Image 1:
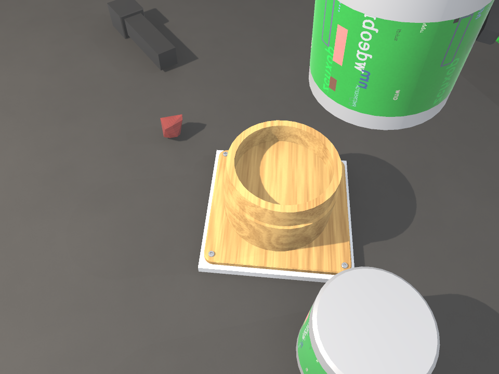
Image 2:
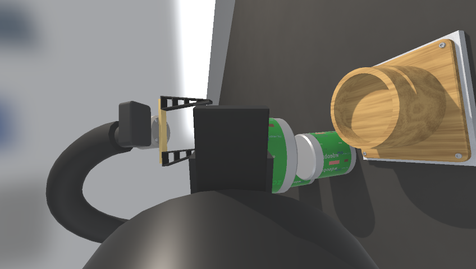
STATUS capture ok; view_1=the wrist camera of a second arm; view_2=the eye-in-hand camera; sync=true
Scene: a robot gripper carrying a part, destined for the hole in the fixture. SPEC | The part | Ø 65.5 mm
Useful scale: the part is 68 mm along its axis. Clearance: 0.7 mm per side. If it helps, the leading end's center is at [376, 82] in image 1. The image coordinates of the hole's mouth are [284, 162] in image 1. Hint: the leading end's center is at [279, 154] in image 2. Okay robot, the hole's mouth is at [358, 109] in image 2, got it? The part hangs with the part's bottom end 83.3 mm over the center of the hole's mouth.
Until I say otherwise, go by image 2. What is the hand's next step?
Swing the part's tail end 5° toward the bottom of the picture, pivoting on its leading end. Shift the part 36.5 mm toward the top of the picture and 10.4 mm to the near side. Then slide it straight in.
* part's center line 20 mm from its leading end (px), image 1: [385, 47]
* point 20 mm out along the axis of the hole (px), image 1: [287, 143]
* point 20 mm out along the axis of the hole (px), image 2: [341, 109]
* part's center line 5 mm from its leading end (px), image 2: [274, 154]
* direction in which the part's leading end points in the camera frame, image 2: [0.96, 0.02, 0.26]
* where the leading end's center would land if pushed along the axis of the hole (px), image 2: [353, 146]
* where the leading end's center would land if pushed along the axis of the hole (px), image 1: [339, 181]
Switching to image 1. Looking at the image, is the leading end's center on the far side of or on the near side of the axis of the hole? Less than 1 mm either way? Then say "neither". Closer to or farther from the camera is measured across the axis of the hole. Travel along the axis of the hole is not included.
near side
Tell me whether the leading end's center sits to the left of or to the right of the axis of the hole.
right
